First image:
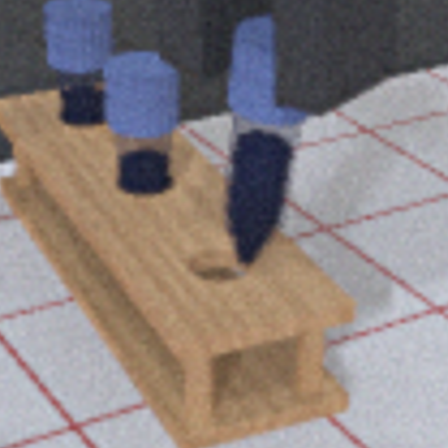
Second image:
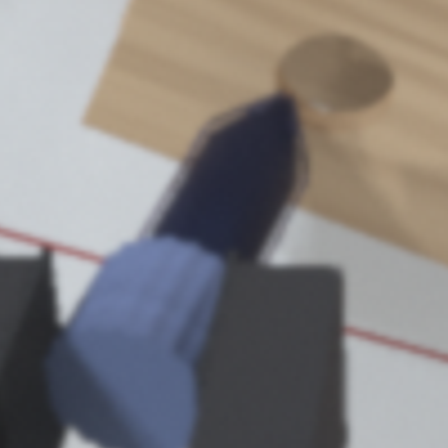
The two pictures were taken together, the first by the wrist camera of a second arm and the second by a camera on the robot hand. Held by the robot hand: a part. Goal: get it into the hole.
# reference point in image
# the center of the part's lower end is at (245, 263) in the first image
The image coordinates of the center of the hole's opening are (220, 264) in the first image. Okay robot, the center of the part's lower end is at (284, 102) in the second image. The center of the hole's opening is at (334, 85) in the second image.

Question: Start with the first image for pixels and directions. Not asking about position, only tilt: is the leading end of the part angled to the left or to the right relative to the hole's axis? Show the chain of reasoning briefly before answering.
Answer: Leading end at (245, 263)
30 mm back along its center line: (269, 115)
If it were straight, that would be at (248, 104)
The difference has a component of 20.3 px to the right
At about 6.05 px/mm, that's 20.3 / 6.05 = 3.4 mm
Its rear end leans asin(3.4 / 30) = 7° that way, so its leading end points to the left
Answer: Left

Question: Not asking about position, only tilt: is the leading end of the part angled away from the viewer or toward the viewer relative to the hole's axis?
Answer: Away

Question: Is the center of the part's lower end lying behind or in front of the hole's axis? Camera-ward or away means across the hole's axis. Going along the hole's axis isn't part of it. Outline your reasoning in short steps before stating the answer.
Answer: The first image: leading end at (245, 263), hole at (220, 264)
The second image: leading end at (284, 102), hole at (334, 85)
Let g be the gap along the axis, d the offset away from the first image's camera, and s the offset to the right in the first image
s ≈ 4.6 mm
In the first image it looks 0.2 mm out along the axis: 0.88 g + 0.48 d - 0.01 s = 0.2
In the second image it looks -4.6 mm across the axis (right is positive): 0.79 d - 0.62 s = -4.6
Solving: g = 1.5 mm, d = -2.2 mm
Answer: In front
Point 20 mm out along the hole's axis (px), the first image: (220, 162)
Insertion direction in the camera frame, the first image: [-0.02, 0.82, 0.58]
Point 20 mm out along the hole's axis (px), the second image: (310, 206)
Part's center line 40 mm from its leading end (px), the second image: (142, 364)
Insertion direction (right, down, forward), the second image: [0.04, -0.54, 0.84]
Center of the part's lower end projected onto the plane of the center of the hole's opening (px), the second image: (286, 93)
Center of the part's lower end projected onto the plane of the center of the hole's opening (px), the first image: (245, 271)
